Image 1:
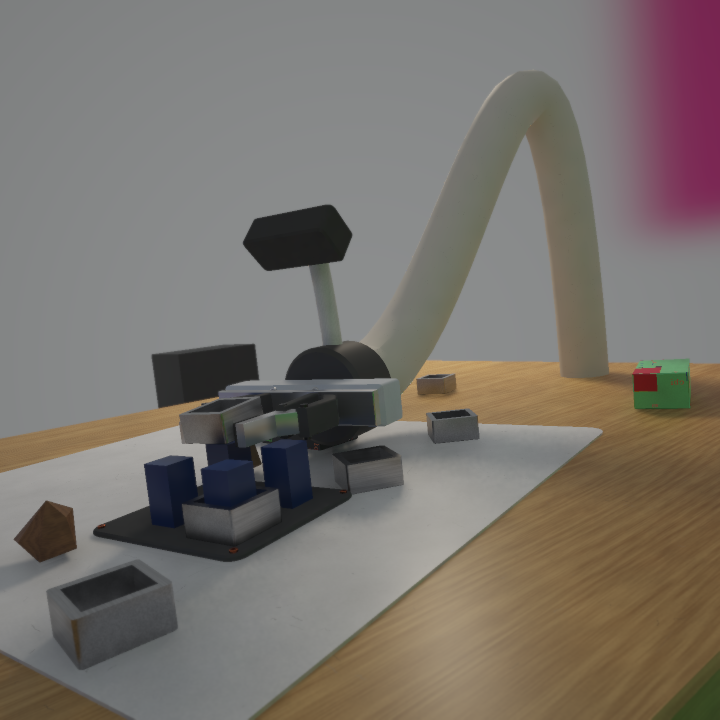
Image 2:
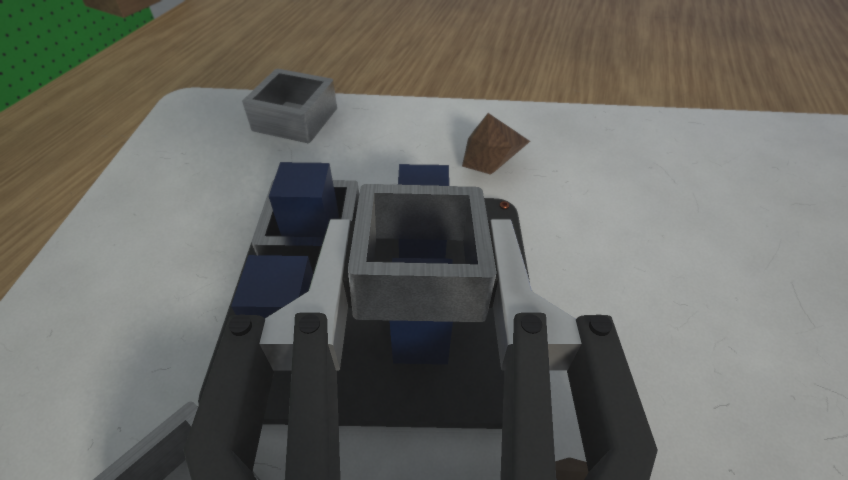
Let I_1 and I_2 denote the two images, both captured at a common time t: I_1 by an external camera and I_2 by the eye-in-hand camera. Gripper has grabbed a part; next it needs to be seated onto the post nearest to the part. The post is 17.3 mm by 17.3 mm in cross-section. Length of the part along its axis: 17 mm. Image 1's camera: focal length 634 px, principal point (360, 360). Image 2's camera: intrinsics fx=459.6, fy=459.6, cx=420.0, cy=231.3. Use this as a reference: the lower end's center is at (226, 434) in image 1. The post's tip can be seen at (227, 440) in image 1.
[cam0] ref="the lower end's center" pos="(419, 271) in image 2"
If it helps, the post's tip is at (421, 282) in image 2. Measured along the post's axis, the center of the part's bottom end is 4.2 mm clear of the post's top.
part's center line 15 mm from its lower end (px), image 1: (220, 408)
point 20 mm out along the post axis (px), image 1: (222, 406)
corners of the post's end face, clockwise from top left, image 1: (205, 444), (227, 436), (249, 437), (227, 445)
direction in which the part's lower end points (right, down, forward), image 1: [0.18, 0.97, 0.16]
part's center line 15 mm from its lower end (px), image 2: (421, 230)
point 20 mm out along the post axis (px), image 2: (422, 235)
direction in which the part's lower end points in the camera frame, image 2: [-0.04, 0.74, 0.68]
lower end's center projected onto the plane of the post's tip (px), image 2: (419, 280)
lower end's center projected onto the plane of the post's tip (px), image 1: (227, 441)
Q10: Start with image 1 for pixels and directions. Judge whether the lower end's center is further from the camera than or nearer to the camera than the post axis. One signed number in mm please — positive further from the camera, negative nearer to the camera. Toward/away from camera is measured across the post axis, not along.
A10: -1
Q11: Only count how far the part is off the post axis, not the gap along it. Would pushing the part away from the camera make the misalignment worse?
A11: No
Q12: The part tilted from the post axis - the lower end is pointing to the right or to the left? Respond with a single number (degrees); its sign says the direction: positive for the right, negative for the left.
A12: +5.2
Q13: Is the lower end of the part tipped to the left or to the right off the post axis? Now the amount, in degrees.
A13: right, 5.2 deg
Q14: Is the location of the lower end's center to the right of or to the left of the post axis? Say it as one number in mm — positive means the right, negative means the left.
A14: 0
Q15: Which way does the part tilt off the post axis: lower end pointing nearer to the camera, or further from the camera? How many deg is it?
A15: further, 2.9 deg
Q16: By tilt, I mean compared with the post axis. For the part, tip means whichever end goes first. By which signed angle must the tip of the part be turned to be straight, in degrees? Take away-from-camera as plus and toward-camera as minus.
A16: -2.9°
